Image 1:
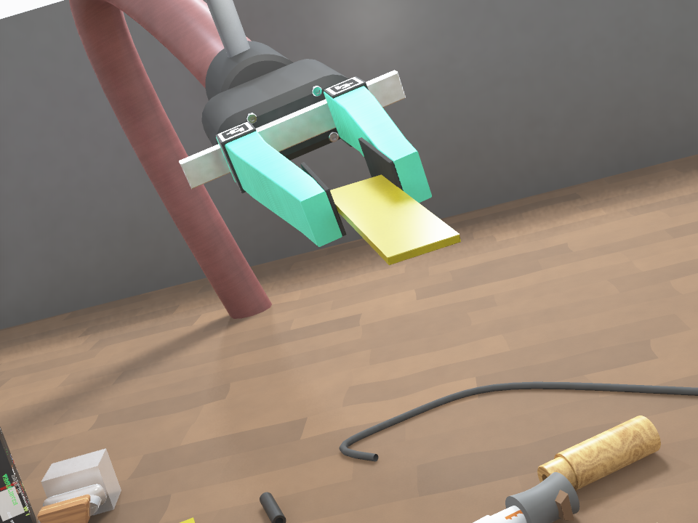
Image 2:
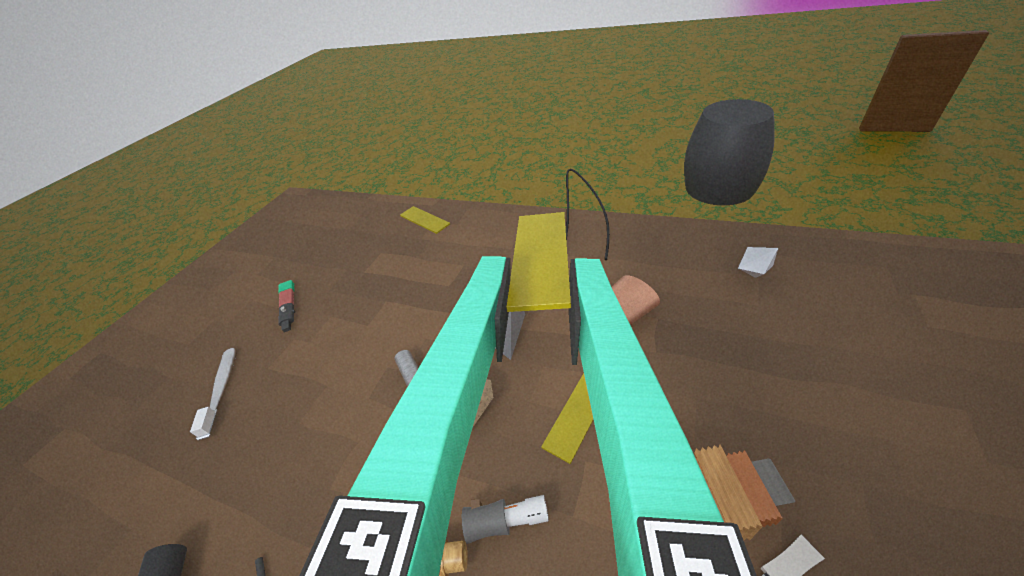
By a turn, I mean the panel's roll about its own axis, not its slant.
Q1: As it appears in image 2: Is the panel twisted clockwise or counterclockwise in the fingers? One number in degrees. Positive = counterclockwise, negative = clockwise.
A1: +7

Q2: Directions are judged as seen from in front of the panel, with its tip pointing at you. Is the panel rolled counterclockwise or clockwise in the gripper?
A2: Clockwise
